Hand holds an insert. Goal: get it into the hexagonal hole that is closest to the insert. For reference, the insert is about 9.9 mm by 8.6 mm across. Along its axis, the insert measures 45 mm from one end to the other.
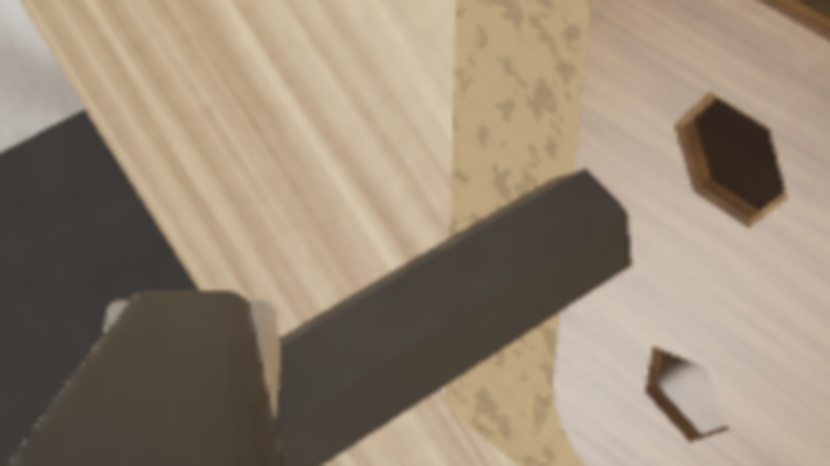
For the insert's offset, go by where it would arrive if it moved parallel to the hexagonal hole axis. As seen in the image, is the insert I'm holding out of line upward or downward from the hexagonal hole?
upward
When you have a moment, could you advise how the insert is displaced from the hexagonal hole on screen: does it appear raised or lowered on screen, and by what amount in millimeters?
Raised, 1.8 mm
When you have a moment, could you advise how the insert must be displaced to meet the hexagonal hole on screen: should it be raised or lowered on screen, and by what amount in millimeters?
Lowered, 1.8 mm
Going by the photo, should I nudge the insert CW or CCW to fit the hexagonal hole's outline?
Nudge it 17° CCW.
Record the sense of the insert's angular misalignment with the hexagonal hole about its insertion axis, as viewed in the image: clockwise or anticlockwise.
clockwise
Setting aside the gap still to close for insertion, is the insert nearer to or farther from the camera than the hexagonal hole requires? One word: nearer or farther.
farther
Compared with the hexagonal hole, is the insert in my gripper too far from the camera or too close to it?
It's too far from the camera.
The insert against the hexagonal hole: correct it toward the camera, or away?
toward the camera
